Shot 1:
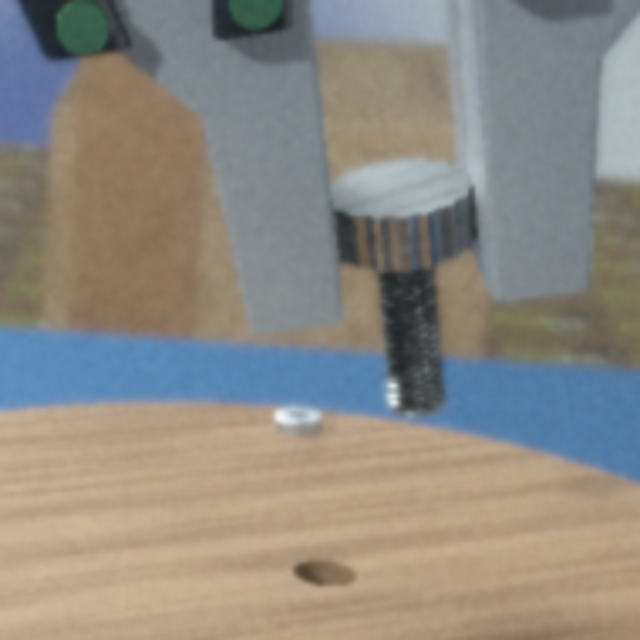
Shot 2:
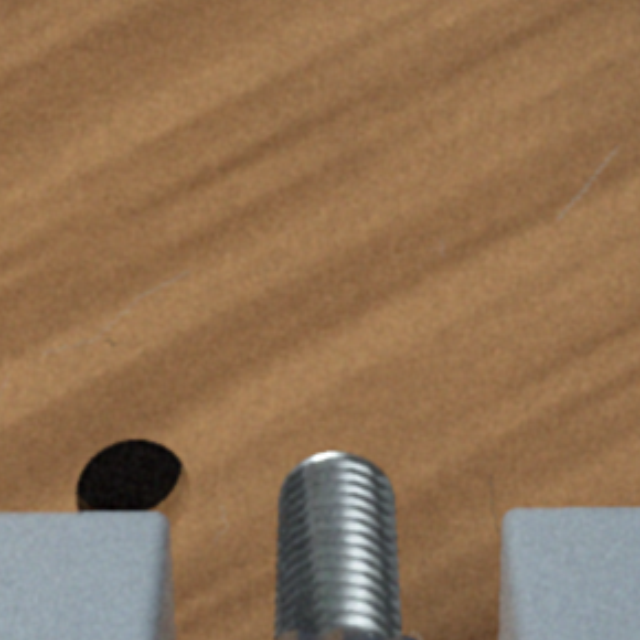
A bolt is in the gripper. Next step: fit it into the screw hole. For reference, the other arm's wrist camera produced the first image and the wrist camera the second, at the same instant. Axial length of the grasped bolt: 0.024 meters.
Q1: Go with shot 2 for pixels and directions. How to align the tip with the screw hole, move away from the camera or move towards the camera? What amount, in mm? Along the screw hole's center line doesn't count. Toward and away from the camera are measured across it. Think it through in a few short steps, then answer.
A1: Shot 2: tip at (336, 497), screw hole at (132, 491)
Shot 1: tip at (417, 404), screw hole at (324, 573)
Let g be the gap along the axis, d the offset away from shot 2's camera, and s the offset to the right in shot 2
s ≈ 10.2 mm
In shot 2 it looks 2.8 mm out along the axis: 0.46 g + 0.89 d - 0.08 s = 2.8
In shot 1 it looks 18.1 mm out along the axis: 0.92 g - 0.37 d + 0.15 s = 18.1
Solving: g = 16.3 mm, d = -4.3 mm
Final answer: away, 4.3 mm

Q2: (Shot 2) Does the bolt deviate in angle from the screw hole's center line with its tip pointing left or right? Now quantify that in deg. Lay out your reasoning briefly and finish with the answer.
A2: Tip at (336, 497)
10 mm back along its center line: (338, 630)
If it were straight, that would be at (379, 597)
The difference has a component of 49.4 px left
At about 21.94 px/mm, that's 49.4 / 21.94 = 2.3 mm
Its back end leans asin(2.3 / 10) = 13° that way, so its tip points right
Final answer: right, 13°

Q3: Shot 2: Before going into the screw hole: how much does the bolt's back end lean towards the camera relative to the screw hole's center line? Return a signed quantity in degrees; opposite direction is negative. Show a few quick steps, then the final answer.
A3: Tip at (336, 497)
10 mm back along its center line: (338, 630)
If it were straight, that would be at (379, 597)
The difference has a component of 21.3 px away from the camera
At about 19.27 px/mm, that's 21.3 / 19.27 = 1.1 mm
Its back end leans asin(1.1 / 10) = 6° that way, so its tip points towards the camera
Final answer: -6

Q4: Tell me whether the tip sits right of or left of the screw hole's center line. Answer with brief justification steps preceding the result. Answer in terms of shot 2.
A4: Tip at (336, 497), screw hole at (132, 491)
Gap along the axis ≈ 16.3 mm
Pushed straight in, it lands at (280, 367)
Its miss has a component of 179.0 px right
Scale that way ≈ 17.62 px/mm
Offset = 179.0 / 17.62 = 10.2 mm
Final answer: right
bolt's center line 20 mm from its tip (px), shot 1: (401, 225)
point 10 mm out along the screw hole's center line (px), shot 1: (332, 481)
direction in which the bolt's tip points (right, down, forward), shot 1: [0.17, 0.88, 0.45]
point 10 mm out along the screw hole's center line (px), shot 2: (153, 577)
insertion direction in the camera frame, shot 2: [-0.19, -0.24, 0.95]
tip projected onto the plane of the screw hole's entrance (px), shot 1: (402, 551)
